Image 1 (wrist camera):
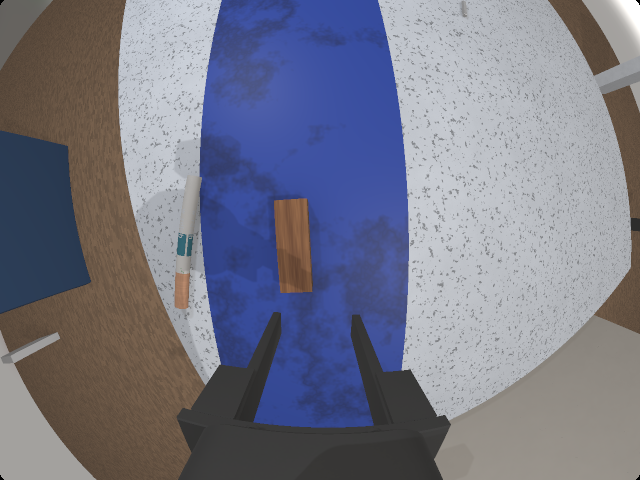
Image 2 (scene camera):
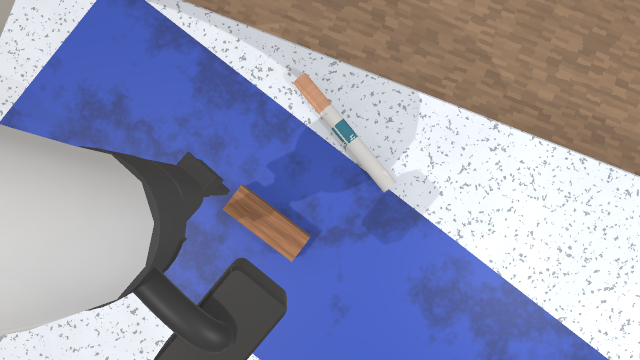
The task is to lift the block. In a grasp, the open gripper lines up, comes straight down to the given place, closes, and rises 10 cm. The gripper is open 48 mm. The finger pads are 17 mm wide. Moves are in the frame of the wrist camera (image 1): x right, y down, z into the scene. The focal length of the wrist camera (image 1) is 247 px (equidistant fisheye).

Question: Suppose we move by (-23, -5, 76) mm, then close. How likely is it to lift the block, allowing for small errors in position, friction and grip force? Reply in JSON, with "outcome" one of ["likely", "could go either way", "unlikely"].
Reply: {"outcome": "could go either way"}

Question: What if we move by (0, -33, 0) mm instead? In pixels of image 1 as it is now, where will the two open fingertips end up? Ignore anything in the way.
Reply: (279, 276) and (352, 278)

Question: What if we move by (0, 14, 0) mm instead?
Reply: (281, 341) and (350, 343)

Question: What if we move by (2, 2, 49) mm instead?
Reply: (292, 307) and (346, 308)

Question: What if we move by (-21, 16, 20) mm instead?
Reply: (259, 333) and (320, 336)
